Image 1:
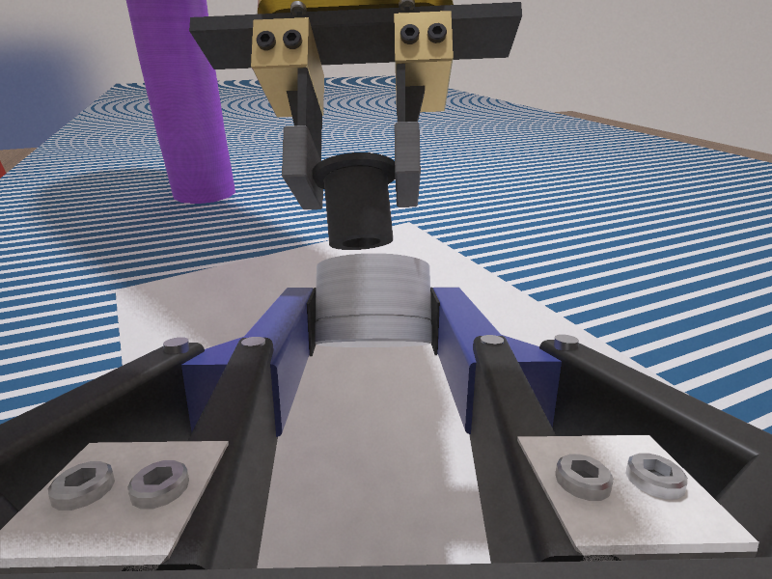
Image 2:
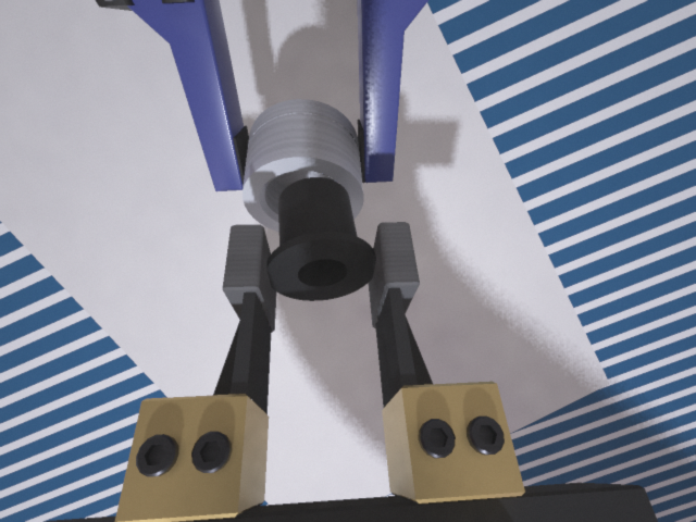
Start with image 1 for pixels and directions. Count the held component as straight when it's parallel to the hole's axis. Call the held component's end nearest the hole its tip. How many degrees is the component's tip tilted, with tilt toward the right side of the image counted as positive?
5°

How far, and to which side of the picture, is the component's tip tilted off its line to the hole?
5° to the right

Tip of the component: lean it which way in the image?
Left

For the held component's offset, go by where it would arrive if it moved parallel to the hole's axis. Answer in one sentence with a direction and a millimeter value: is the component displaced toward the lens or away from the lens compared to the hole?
It is displaced 6.4 mm toward the lens.

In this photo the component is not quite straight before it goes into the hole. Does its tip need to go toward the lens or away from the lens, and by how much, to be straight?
Toward the lens, 4°

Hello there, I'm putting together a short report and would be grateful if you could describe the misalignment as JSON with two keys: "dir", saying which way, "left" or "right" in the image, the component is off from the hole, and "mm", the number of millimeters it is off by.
{"dir": "left", "mm": 3.7}

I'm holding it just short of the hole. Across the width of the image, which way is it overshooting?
To the left.

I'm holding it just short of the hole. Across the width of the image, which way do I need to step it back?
To the right.
